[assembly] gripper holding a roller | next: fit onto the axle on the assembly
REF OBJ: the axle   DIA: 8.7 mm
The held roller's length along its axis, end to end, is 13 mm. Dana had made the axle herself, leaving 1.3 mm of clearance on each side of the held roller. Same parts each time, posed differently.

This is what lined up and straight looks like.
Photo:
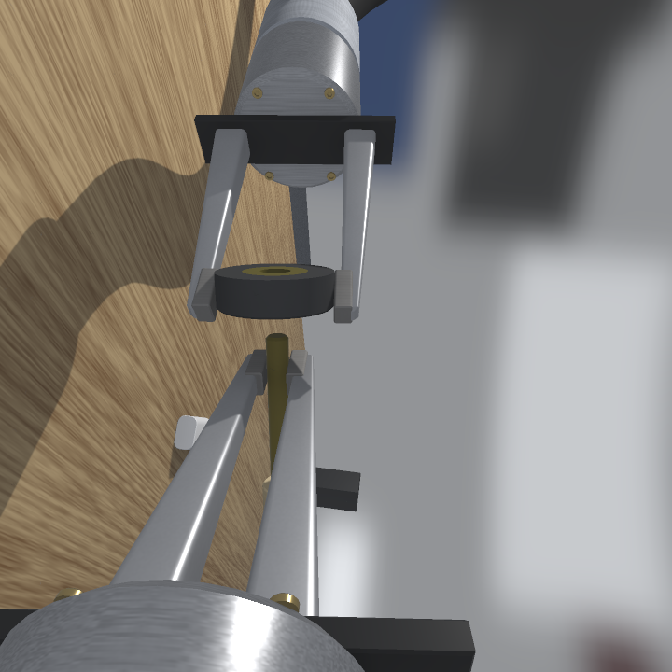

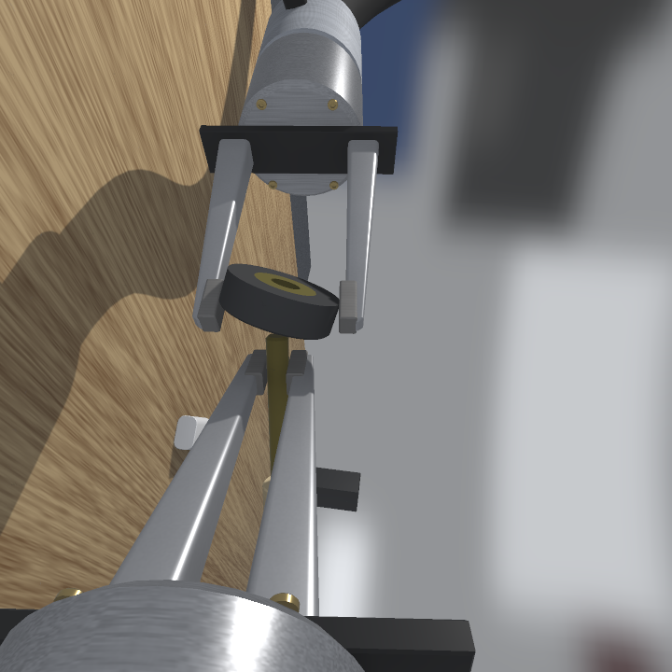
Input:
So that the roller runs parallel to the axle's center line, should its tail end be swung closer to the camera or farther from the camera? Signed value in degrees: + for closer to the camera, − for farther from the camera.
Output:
-3
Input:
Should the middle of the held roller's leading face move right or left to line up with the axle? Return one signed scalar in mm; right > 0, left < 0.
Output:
0.4
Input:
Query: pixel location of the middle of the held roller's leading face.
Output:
(275, 316)
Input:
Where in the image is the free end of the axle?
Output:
(277, 335)

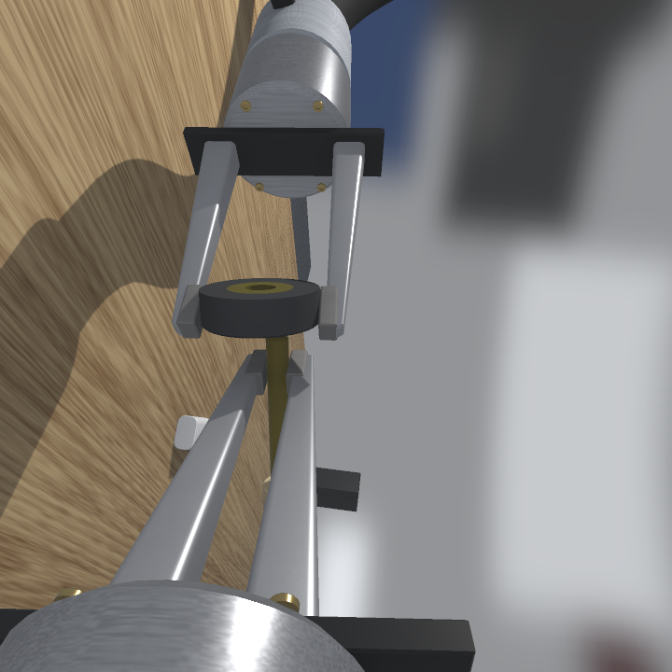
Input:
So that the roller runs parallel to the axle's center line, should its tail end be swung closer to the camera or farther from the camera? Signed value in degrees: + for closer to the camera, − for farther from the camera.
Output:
0
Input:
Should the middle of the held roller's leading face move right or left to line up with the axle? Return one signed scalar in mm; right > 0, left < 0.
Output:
5.5
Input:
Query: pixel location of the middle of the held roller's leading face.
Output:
(261, 322)
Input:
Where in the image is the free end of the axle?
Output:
(277, 335)
